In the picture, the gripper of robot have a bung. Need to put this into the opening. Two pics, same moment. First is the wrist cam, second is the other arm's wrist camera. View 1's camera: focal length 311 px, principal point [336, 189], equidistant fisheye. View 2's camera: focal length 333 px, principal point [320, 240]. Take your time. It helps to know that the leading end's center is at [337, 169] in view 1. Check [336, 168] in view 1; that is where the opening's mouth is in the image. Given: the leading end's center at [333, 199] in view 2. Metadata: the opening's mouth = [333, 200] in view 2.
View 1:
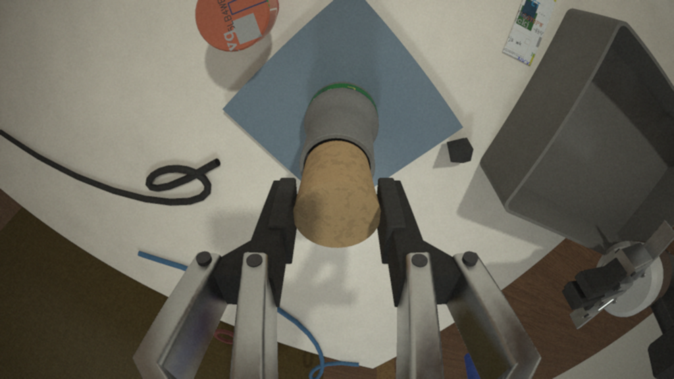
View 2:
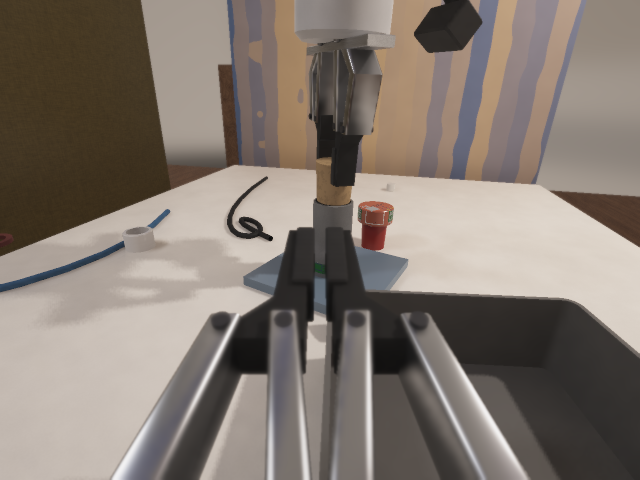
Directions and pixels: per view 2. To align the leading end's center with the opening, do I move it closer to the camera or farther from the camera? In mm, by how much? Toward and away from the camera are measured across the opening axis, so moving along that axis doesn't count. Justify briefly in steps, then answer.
View 2: leading end at [333, 199], opening at [333, 200]
View 1: leading end at [337, 169], opening at [336, 168]
Let g be the gap along the axis, d the offset away from view 2's camera, and s the offset to the right in view 2
s ≈ 0.0 mm
In view 2 it looks 0.9 mm out along the axis: 0.96 g + 0.28 d = 0.9
In view 1 it looks 0.1 mm across the axis (right is positive): -0.96 d + 0.27 s = 0.1
Solving: g = 1.0 mm, d = -0.1 mm
Answer: 0.1 mm farther

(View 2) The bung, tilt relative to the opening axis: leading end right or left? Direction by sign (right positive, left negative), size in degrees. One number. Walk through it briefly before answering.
Leading end at [333, 199]
10 mm back along its center line: [334, 188]
If it were straight, that would be at [333, 187]
The difference has a component of 0.2 px right
At about 1.22 px/mm, that's 0.2 / 1.22 = 0.2 mm
Its tail end leans asin(0.2 / 10) = 1° that way, so its leading end points left
Answer: -1
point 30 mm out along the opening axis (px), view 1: [332, 212]
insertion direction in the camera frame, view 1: [0.05, -0.58, 0.81]
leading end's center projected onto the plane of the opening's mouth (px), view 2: [333, 200]
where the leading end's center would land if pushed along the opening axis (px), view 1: [337, 168]
